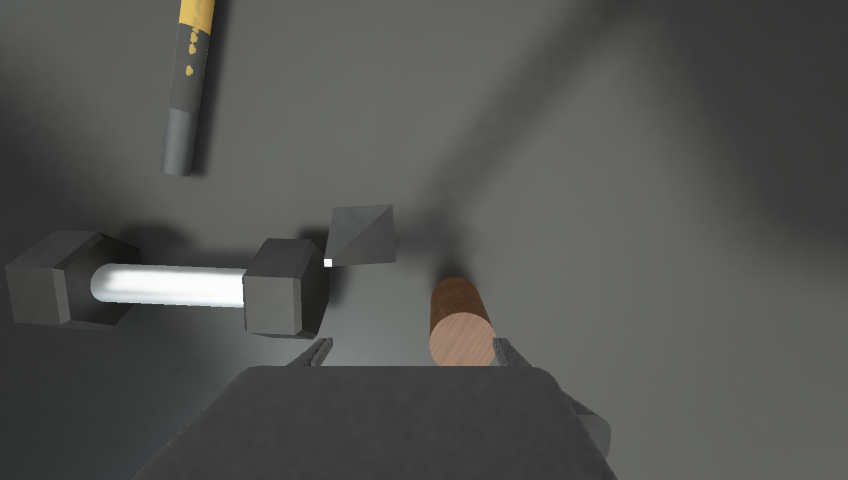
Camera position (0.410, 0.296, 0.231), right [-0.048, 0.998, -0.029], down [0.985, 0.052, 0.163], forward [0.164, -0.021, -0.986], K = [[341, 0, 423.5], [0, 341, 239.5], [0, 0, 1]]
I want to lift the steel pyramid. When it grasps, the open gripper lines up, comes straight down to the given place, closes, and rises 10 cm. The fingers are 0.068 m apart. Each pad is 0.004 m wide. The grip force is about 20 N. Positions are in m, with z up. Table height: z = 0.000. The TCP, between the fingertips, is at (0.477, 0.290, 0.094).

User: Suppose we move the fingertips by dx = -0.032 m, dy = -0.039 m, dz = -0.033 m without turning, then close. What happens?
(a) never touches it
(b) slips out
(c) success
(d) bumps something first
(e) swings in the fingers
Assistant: c

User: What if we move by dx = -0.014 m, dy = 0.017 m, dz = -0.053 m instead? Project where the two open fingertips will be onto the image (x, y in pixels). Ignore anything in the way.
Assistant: (388, 278) and (507, 277)

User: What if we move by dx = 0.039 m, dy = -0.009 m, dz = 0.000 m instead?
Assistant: (313, 422) and (464, 423)

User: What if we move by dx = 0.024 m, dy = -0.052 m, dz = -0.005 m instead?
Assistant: (223, 378) and (370, 379)

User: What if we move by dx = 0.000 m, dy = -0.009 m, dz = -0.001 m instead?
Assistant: (312, 339) and (469, 339)
